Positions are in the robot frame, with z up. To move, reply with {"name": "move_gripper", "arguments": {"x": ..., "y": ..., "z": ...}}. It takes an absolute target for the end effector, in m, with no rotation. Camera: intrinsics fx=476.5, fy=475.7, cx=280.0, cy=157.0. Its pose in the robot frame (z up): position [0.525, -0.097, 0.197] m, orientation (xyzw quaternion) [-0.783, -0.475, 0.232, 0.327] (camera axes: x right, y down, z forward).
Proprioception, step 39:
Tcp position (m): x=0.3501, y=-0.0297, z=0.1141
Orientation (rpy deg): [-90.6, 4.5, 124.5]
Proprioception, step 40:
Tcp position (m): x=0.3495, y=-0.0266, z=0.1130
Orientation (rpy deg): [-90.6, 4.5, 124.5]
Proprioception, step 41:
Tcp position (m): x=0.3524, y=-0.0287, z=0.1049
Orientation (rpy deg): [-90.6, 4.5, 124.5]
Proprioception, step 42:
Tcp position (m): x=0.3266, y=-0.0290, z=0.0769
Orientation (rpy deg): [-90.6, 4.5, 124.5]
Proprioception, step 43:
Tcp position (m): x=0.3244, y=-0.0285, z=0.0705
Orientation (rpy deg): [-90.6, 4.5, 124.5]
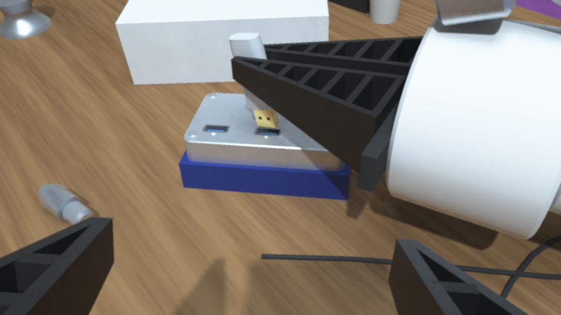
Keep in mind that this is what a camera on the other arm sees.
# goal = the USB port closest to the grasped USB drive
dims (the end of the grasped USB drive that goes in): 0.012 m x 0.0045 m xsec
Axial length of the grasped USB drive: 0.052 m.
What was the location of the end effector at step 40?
x=0.3495, y=-0.0266, z=0.1130
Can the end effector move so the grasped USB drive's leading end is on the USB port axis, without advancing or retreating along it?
{"name": "move_gripper", "arguments": {"x": 0.3240, "y": -0.0291, "z": 0.0705}}
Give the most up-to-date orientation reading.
[-90.6, 4.5, 124.5]
